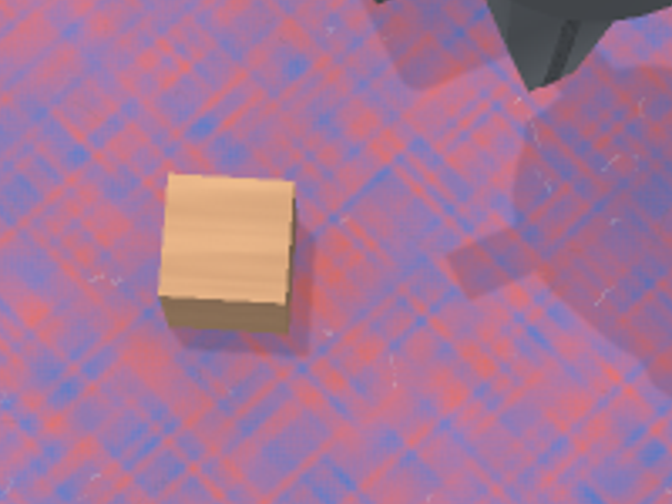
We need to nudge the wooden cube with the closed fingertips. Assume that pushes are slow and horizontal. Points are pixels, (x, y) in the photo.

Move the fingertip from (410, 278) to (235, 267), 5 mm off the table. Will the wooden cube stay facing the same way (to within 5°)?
Yes.
